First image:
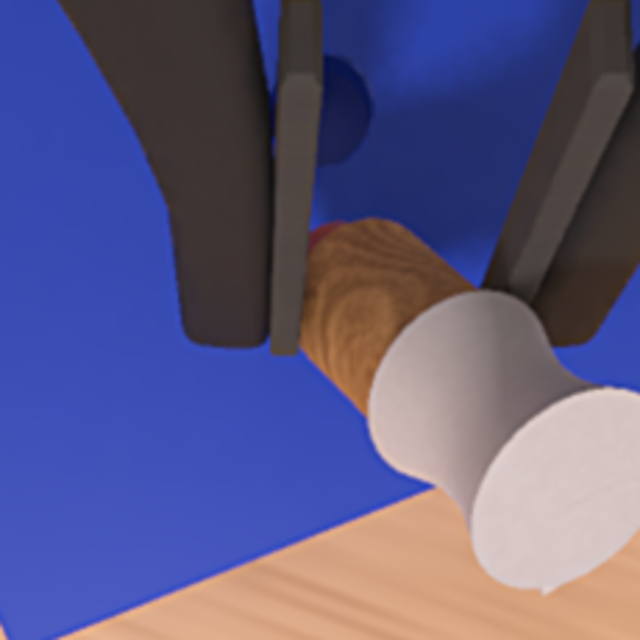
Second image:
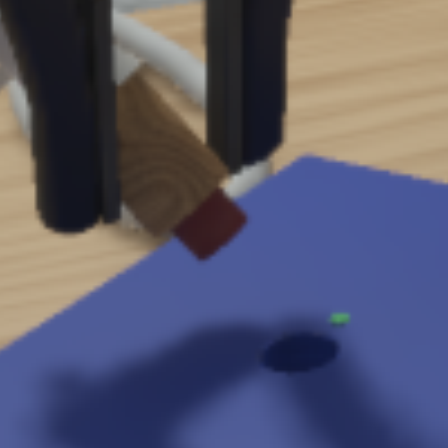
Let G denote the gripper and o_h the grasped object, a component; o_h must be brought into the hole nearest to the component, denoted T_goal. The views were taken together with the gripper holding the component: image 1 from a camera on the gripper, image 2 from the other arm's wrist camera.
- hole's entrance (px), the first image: (319, 110)
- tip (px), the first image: (329, 268)
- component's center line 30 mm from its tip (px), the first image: (537, 461)
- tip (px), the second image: (224, 240)
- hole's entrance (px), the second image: (299, 351)
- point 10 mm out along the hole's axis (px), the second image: (287, 268)
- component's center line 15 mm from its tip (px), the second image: (131, 137)
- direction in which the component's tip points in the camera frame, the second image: [0.65, 0.74, 0.18]
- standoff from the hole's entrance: 8.8 mm
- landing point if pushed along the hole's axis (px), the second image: (235, 310)
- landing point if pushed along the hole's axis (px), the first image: (327, 280)
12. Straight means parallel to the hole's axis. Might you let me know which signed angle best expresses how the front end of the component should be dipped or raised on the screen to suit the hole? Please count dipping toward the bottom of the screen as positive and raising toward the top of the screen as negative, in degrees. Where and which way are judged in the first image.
+26.4°
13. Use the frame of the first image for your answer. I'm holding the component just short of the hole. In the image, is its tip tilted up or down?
Up
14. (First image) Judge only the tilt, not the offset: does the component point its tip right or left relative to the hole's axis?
left
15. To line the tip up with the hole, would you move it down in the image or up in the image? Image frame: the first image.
up
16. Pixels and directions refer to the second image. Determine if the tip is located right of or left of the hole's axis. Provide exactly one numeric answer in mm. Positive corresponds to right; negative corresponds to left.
-6.1
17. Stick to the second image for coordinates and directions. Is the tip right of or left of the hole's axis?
left
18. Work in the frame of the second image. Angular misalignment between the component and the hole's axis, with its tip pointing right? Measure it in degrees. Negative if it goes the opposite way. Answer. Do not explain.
+33.1
